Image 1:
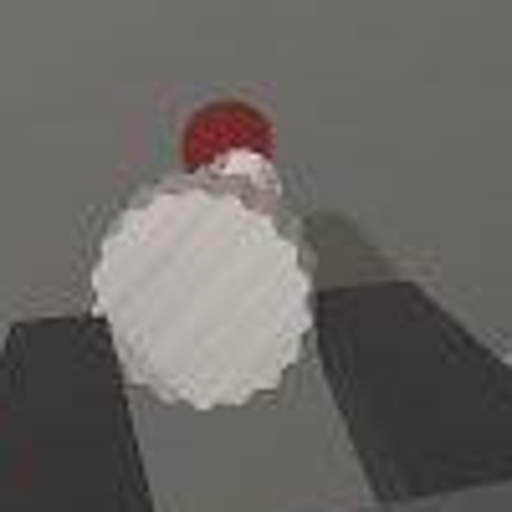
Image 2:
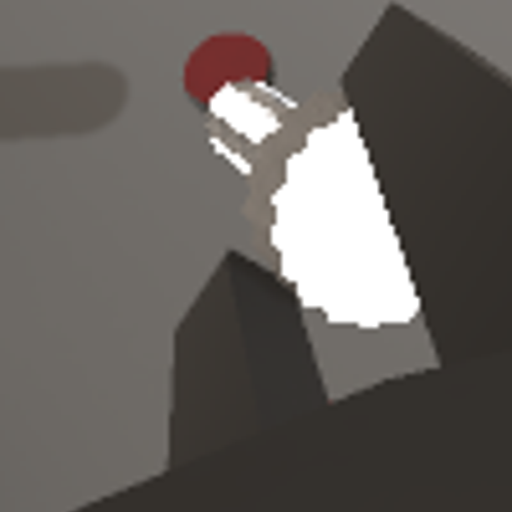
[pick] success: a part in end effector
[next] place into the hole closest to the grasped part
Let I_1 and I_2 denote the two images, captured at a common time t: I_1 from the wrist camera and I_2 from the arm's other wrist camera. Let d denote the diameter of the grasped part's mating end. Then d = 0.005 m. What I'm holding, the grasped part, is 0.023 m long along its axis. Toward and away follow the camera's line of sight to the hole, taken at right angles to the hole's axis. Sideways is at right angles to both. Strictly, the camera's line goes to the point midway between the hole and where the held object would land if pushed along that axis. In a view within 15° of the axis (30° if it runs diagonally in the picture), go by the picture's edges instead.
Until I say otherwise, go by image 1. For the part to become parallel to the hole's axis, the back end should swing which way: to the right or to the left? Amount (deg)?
right, 12 deg
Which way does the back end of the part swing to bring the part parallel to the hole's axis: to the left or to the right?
right
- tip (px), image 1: (242, 187)
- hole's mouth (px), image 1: (228, 146)
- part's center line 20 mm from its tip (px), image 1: (206, 281)
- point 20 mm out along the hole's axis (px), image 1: (273, 232)
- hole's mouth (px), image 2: (229, 76)
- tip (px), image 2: (243, 118)
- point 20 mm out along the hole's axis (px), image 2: (288, 215)
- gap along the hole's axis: 8 mm
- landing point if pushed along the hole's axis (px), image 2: (222, 69)
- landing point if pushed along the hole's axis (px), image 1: (226, 156)
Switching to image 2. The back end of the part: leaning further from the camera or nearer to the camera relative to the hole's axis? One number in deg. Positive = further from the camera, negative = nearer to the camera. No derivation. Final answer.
-7
